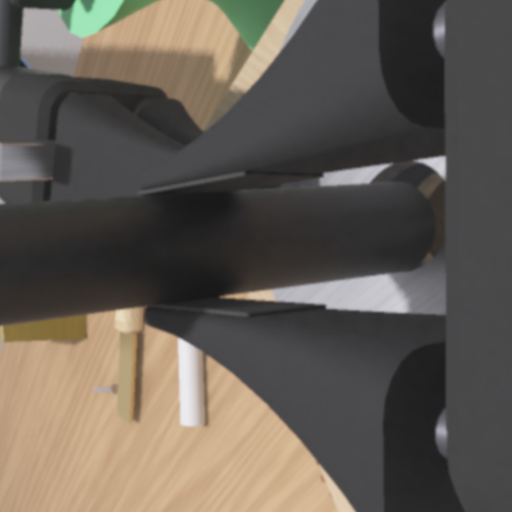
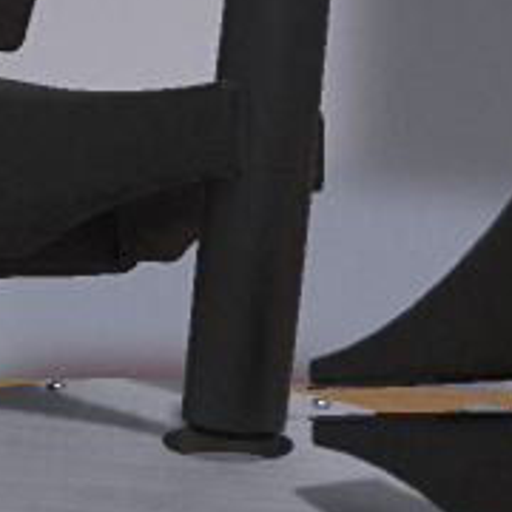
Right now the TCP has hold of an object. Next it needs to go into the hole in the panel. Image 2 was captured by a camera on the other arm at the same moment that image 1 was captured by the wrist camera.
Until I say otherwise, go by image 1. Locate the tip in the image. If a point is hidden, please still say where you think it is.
[400, 226]

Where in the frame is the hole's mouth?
[400, 217]

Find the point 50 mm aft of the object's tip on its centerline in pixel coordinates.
[205, 245]

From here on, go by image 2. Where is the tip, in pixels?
[232, 432]

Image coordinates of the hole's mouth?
[228, 441]

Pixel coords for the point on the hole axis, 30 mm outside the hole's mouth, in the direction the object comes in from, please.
[235, 275]

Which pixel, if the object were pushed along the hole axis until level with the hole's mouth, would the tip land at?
[232, 438]

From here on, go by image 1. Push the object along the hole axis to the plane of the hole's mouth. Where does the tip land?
[404, 227]

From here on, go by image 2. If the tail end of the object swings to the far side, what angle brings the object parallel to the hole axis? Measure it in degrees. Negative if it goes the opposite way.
-5

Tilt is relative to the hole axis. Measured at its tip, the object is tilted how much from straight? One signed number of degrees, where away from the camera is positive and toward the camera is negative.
-5°

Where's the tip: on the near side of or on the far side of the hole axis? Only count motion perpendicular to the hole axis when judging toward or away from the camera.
Far side

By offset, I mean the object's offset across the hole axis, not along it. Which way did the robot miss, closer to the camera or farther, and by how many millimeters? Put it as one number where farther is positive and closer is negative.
+2 mm

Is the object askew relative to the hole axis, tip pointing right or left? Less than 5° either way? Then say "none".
none

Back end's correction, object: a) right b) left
b
